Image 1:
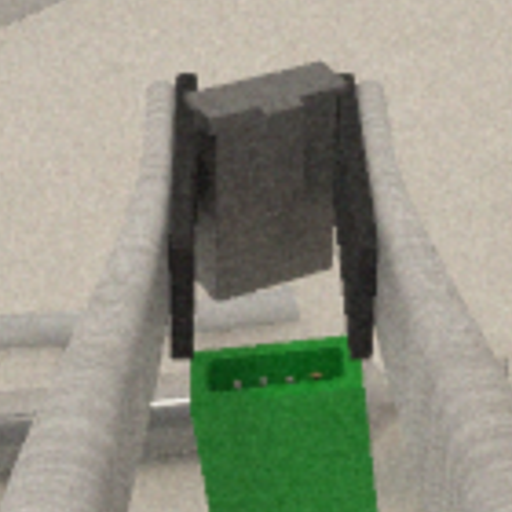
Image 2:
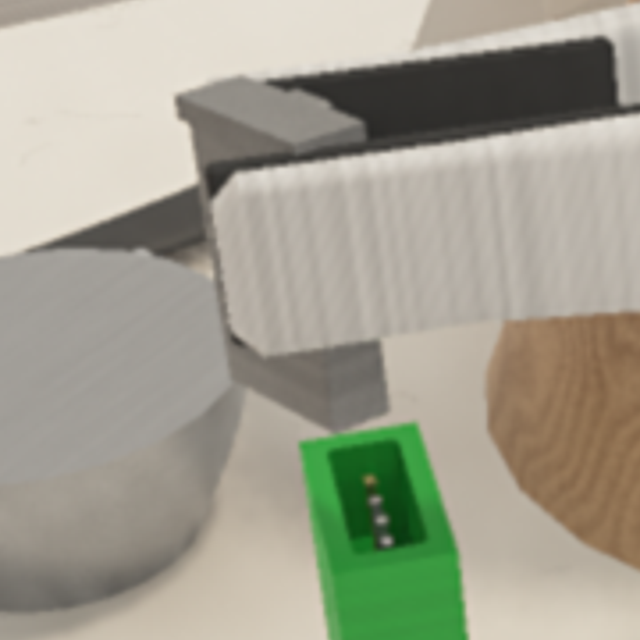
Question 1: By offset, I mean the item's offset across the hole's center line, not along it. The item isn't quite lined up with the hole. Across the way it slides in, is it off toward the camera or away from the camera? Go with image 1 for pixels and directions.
away
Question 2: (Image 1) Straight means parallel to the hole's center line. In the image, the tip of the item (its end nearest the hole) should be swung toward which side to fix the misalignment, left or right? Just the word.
right
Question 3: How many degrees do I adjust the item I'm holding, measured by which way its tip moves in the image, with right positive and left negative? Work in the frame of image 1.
7°
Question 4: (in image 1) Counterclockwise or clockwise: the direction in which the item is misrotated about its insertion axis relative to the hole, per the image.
counterclockwise
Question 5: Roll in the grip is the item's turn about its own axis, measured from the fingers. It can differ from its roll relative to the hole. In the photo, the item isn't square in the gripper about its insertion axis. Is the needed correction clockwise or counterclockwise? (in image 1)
Clockwise
